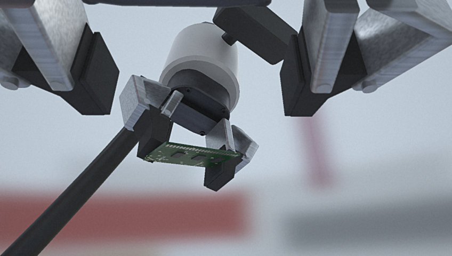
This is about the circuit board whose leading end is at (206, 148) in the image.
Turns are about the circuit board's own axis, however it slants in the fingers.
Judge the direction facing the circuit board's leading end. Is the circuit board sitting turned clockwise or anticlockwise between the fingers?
anticlockwise
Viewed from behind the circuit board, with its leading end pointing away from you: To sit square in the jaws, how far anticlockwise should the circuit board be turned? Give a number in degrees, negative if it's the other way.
18
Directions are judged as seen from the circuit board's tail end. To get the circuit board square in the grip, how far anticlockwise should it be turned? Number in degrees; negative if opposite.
18
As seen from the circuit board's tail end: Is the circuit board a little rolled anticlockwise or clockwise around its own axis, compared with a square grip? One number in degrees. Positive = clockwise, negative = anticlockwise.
18
